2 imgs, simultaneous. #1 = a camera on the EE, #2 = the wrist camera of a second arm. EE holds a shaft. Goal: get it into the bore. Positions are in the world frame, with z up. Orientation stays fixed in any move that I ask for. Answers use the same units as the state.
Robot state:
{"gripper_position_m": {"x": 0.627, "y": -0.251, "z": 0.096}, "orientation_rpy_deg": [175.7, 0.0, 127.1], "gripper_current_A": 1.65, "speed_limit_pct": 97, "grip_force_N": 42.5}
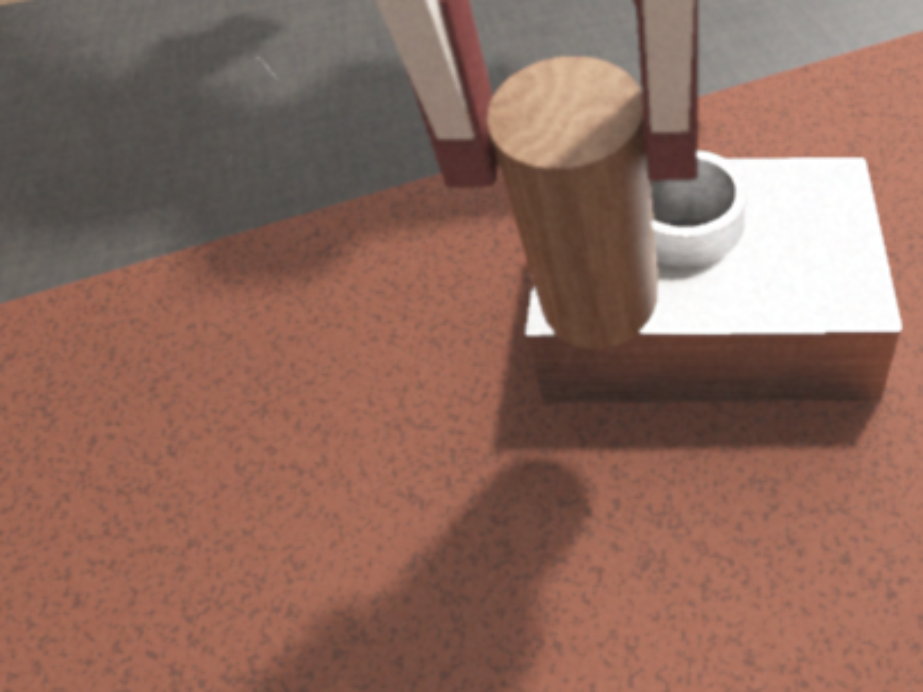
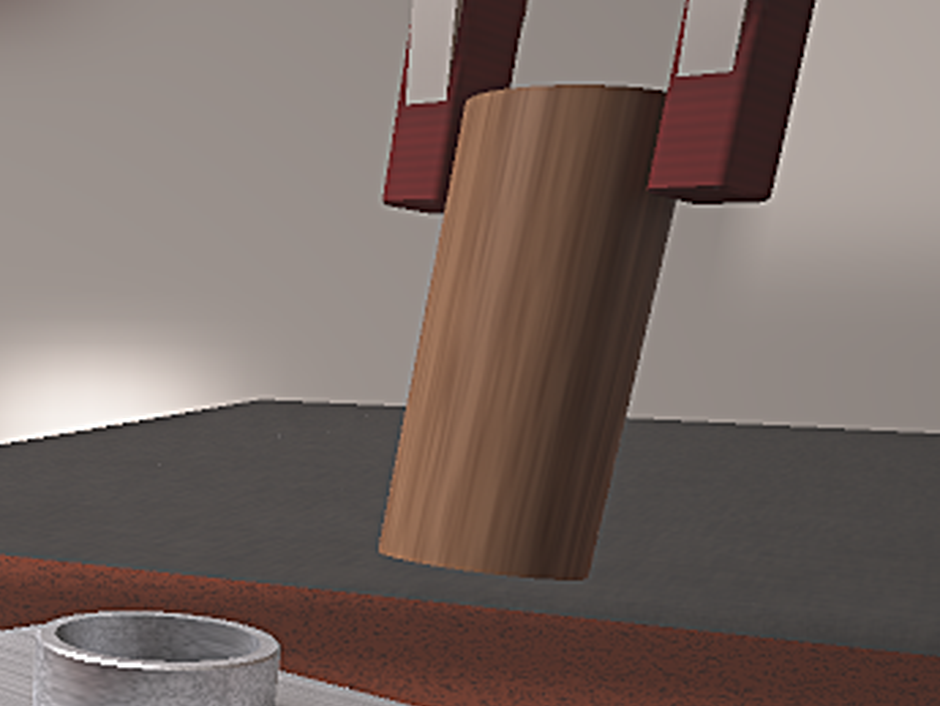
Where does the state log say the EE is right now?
{"x": 0.627, "y": -0.251, "z": 0.096}
